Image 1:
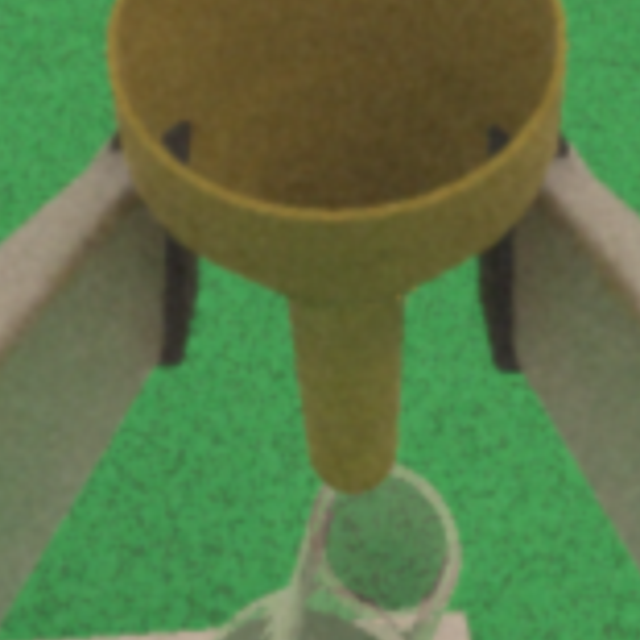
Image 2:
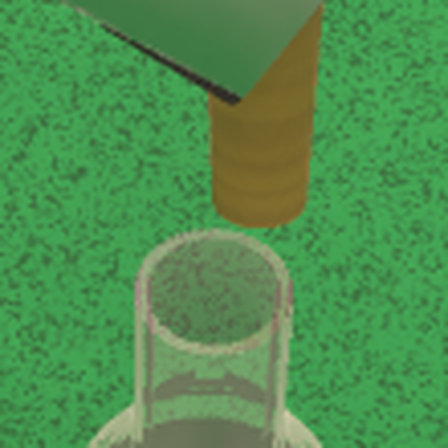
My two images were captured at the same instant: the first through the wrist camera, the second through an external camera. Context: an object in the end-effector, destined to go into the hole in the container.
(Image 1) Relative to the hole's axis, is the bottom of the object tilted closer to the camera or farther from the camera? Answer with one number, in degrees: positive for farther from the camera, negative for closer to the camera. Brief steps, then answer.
Bottom at (352, 446)
50 mm back along its center line: (341, 180)
If it were straight, that would be at (438, 164)
The difference has a component of 44.6 px closer to the camera
At about 7.23 px/mm, that's 44.6 / 7.23 = 6.2 mm
Its back end leans asin(6.2 / 50) = 7° that way, so its bottom points farther from the camera
Answer: 7
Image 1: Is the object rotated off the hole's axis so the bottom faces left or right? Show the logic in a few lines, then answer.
Bottom at (352, 446)
50 mm back along its center line: (341, 180)
If it were straight, that would be at (438, 164)
The difference has a component of 84.3 px left
At about 9.48 px/mm, that's 84.3 / 9.48 = 8.9 mm
Its back end leans asin(8.9 / 50) = 10° that way, so its bottom points right
Answer: Right
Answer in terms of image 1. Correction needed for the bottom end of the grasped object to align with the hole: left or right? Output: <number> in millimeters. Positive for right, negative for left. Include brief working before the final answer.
Bottom at (352, 446), hole at (384, 538)
Gap along the axis ≈ 11.0 mm
Pushed straight in, it lands at (336, 499)
Its miss has a component of 58.7 px left
Scale that way ≈ 8.13 px/mm
Offset = 58.7 / 8.13 = 7.2 mm
Answer: 7.2
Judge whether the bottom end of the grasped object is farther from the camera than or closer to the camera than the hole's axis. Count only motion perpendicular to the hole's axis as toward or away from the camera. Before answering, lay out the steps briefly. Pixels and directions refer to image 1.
Image 1: bottom at (352, 446), hole at (384, 538)
Image 2: bottom at (259, 199), hole at (213, 290)
Let g be the gap along the axis, d the offset away from image 1's camera, and s the offset to the right in image 1
s ≈ -7.2 mm
In image 1 it looks 7.2 mm out along the axis: 0.52 g + 0.85 d + 0.03 s = 7.2
In image 2 it looks 11.1 mm out along the axis: 0.61 g - 0.38 d - 0.7 s = 11.1
Solving: g = 11.1 mm, d = 1.9 mm
Answer: Farther
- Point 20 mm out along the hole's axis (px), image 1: (417, 441)
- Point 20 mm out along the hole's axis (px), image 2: (217, 184)
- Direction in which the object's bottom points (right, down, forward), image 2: [0.03, 0.74, 0.67]
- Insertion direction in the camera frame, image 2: [0.02, 0.58, 0.82]
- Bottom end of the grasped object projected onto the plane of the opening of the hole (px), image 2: (256, 257)
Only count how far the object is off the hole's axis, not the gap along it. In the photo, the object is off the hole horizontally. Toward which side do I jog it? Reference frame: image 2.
The left side
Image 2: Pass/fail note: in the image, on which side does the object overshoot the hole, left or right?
Right
